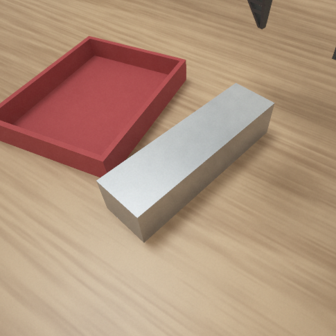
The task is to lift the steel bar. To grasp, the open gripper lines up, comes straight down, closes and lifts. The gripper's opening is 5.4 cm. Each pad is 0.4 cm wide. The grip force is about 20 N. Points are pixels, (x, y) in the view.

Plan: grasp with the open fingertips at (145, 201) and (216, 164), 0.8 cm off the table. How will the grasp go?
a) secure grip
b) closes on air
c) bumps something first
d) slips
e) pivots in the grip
c
